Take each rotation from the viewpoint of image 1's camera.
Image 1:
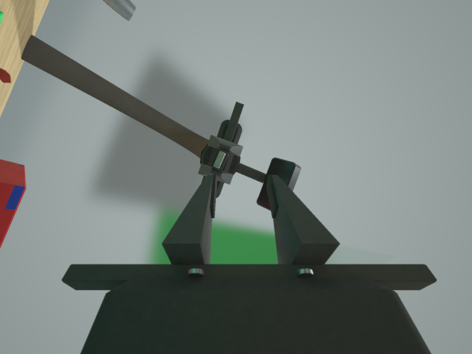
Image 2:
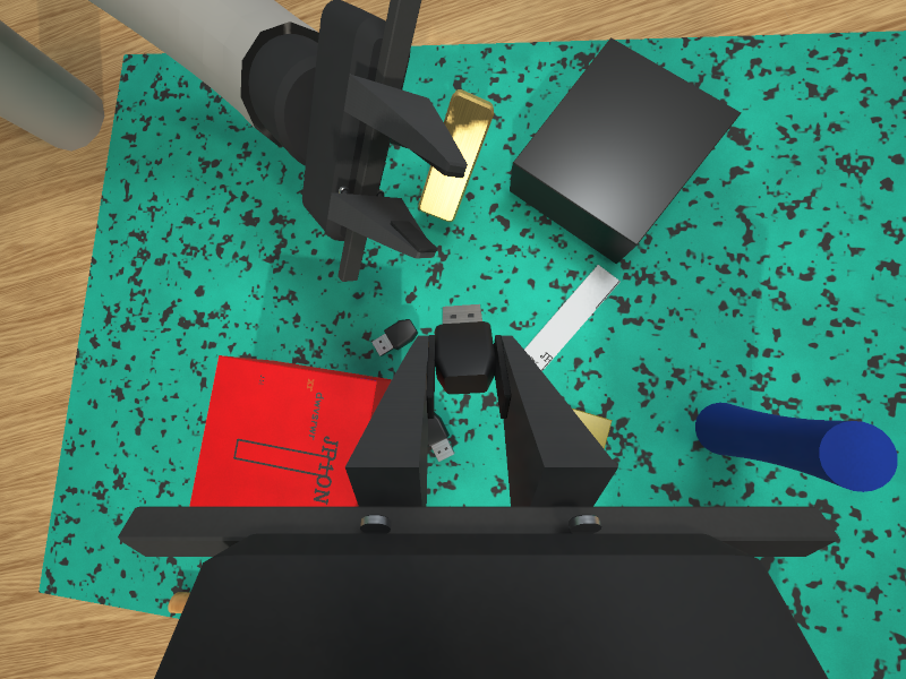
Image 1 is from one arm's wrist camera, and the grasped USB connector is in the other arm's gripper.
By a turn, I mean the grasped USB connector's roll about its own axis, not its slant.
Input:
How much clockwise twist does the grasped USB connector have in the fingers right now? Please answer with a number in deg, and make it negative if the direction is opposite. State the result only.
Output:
4.8
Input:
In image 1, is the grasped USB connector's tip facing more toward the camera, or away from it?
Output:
toward
